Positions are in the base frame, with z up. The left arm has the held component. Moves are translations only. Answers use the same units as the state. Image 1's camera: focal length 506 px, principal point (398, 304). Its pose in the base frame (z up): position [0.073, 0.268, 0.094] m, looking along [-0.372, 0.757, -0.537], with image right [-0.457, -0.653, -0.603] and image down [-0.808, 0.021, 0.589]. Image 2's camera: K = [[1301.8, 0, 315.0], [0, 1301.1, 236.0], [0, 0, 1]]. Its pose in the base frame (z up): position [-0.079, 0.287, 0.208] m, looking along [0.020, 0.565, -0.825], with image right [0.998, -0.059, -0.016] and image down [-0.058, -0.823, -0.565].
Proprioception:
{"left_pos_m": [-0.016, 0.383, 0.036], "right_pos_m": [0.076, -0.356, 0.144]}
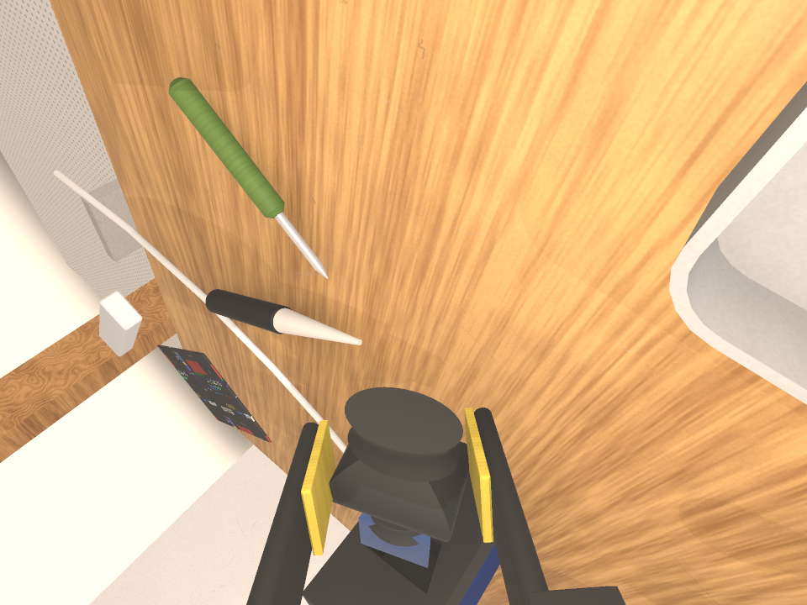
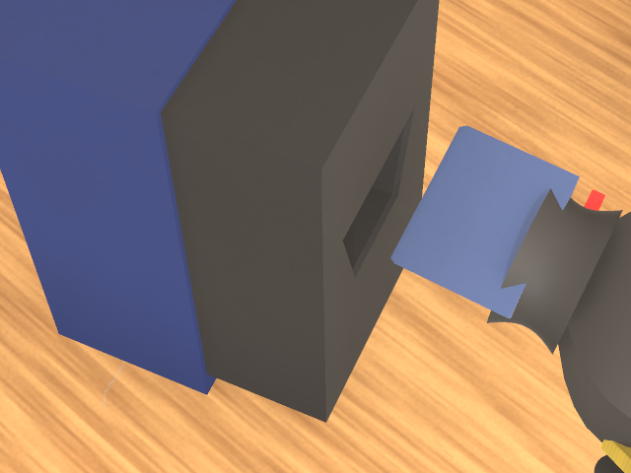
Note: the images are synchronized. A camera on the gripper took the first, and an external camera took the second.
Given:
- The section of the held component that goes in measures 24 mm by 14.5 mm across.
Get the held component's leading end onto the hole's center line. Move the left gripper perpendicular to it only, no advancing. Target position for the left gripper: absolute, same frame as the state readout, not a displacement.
[-0.017, 0.381, 0.036]
